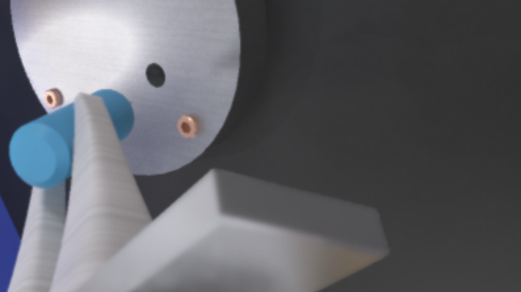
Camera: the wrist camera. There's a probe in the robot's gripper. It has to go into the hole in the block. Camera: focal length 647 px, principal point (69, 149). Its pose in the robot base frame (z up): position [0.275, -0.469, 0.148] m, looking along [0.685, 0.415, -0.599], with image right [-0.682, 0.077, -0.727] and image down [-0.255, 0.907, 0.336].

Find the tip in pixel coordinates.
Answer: (131, 102)

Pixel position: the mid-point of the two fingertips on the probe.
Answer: (69, 122)

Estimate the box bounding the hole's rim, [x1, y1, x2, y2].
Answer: [145, 62, 165, 87]

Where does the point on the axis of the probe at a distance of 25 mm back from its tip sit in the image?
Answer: (92, 125)

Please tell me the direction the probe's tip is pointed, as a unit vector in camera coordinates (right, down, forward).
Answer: [0.44, -0.27, 0.86]

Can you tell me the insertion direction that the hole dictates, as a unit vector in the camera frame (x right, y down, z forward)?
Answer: [0.73, -0.34, 0.60]

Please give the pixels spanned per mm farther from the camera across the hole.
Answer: 2.6

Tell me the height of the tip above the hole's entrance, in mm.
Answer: 18.1

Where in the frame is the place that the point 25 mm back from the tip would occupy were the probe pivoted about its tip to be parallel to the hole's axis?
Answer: (61, 133)

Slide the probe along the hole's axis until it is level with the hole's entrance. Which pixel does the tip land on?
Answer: (174, 83)

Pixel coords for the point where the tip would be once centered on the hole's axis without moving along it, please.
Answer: (111, 93)

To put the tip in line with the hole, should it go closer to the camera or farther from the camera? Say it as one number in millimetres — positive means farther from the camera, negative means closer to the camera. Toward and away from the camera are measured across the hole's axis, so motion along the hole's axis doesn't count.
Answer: 5.6

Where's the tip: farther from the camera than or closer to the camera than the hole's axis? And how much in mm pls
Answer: 5.6 mm closer

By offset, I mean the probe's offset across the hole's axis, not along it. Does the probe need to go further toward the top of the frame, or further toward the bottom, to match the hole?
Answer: Further toward the top

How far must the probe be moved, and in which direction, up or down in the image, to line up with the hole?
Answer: 4.3 mm up

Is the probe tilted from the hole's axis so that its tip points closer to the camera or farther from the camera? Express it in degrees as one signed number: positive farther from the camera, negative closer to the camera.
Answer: 22

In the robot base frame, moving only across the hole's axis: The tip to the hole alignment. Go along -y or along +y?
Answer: -y

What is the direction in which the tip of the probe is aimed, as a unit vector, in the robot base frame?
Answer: [0.35, 0.14, -0.92]
